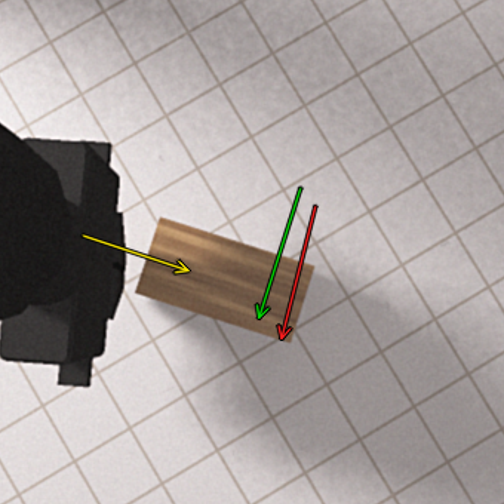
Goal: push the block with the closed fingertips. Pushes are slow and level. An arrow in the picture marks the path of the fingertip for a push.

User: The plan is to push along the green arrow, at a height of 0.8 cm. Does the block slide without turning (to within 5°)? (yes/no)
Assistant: no

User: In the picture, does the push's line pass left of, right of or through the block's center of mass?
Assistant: Right of it

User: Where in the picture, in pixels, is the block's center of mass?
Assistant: [226, 281]

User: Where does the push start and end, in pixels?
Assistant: From [300, 188] to [259, 317]
